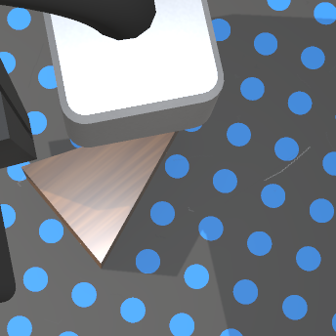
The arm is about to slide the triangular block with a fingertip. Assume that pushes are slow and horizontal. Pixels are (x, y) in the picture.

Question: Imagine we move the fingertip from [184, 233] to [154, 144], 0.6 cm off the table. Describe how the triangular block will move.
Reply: It slides, and turns counterclockwise by about 35° (seen from above).

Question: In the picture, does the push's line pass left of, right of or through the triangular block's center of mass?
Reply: Right of it

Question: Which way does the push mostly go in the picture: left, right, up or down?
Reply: up
